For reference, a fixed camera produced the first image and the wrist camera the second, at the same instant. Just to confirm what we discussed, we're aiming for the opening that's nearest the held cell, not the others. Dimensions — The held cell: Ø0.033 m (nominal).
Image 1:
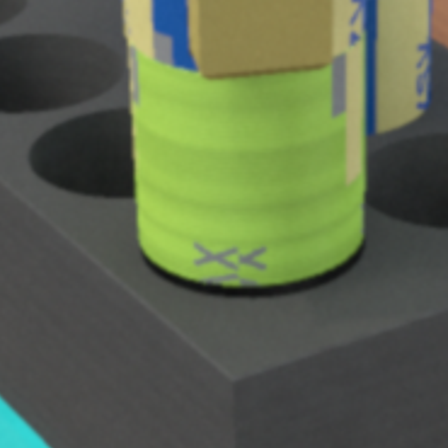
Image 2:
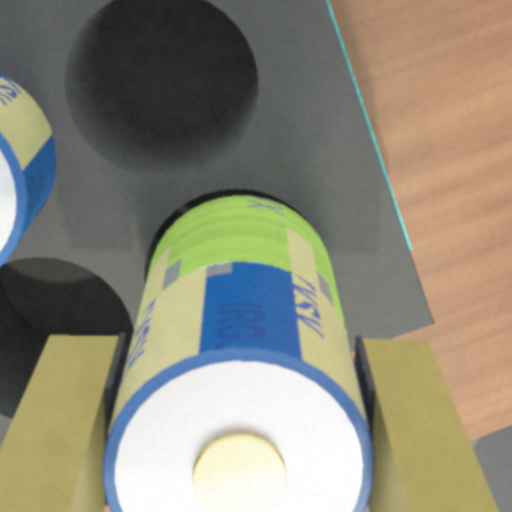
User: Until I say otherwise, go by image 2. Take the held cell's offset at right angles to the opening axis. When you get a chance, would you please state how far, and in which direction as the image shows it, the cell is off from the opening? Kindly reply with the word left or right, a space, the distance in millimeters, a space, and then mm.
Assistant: right 0.9 mm

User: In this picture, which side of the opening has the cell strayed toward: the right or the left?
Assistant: It has strayed toward the right.

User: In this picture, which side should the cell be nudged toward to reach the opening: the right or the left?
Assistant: It should be nudged toward the left.
